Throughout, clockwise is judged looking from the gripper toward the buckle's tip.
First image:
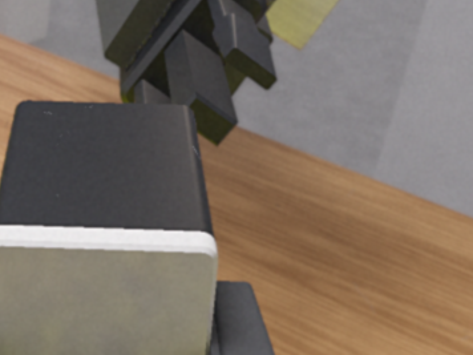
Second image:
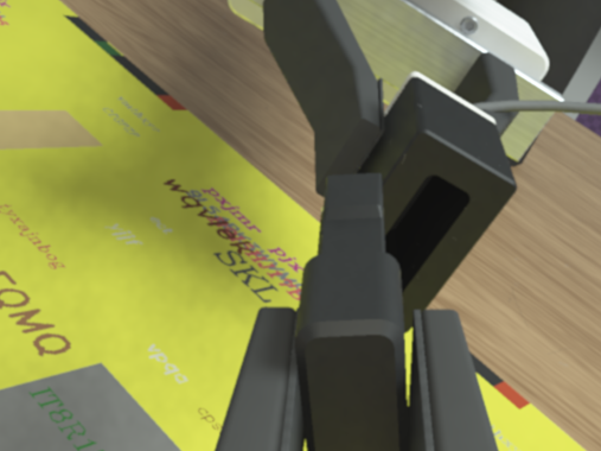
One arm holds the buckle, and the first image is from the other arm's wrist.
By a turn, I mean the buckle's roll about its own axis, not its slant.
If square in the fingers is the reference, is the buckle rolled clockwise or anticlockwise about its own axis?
Anticlockwise
